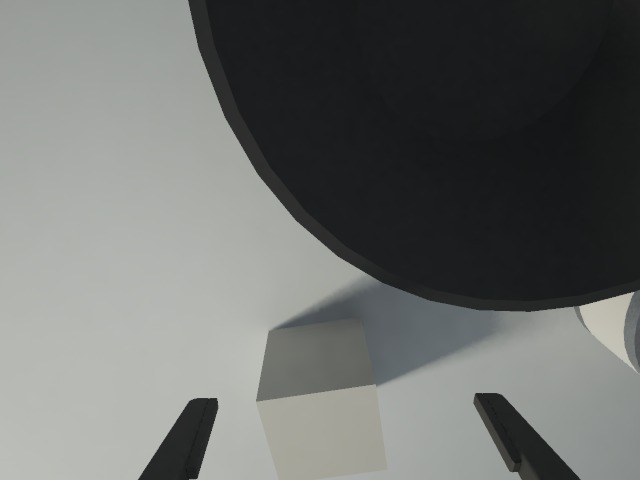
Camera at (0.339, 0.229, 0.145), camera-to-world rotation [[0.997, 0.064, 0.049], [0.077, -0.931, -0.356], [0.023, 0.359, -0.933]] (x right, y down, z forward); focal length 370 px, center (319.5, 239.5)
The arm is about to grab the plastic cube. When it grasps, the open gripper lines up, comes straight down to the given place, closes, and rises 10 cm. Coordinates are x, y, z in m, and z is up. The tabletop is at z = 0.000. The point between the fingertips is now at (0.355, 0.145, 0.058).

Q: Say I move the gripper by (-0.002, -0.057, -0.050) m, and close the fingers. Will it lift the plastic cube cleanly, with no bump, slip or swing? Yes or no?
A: No

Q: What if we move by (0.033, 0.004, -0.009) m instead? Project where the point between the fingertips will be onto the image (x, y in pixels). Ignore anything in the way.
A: (445, 371)

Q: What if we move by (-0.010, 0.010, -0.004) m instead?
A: (315, 363)

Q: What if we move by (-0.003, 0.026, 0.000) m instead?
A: (344, 324)

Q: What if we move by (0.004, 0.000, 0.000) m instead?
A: (359, 400)

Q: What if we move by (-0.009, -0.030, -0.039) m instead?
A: (310, 385)

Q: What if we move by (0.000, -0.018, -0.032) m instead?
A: (334, 373)

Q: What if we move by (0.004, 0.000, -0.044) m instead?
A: (347, 319)
